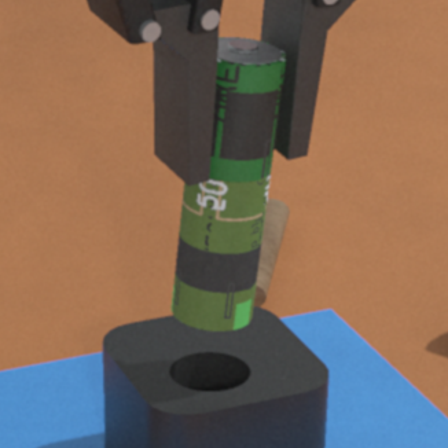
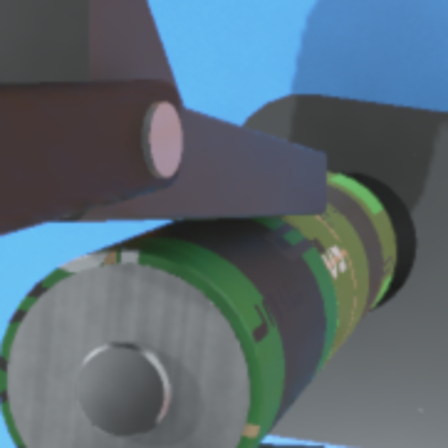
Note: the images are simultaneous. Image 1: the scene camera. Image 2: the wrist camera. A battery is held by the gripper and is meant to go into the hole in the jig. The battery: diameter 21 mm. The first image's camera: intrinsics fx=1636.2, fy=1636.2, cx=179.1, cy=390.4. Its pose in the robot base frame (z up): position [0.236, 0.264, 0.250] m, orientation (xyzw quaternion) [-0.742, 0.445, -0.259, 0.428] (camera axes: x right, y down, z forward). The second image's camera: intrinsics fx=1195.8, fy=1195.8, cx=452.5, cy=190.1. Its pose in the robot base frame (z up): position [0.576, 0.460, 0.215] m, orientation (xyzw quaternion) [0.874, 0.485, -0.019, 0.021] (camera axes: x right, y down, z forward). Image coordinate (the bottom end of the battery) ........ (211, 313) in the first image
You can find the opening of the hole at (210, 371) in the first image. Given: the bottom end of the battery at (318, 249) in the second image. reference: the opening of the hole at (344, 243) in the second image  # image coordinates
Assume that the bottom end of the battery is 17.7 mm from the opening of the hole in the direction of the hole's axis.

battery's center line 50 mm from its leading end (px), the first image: (232, 129)
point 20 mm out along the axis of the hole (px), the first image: (211, 303)
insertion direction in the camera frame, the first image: [0.00, 0.87, 0.50]
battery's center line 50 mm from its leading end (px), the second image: (206, 330)
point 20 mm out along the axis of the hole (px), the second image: (322, 253)
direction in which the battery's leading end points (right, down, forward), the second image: [0.10, -0.10, 0.99]
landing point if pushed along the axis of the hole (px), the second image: (338, 241)
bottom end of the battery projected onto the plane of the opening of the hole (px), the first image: (210, 373)

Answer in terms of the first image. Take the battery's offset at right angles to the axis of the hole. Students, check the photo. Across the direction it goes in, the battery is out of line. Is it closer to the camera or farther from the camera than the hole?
Closer

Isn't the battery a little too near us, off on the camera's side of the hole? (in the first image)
Yes

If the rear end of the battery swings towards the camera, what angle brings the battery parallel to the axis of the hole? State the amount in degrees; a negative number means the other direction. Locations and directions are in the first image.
0

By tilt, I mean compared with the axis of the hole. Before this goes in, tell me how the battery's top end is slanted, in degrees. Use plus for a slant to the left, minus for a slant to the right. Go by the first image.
-5°

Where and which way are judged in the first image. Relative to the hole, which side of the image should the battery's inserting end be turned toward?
Right
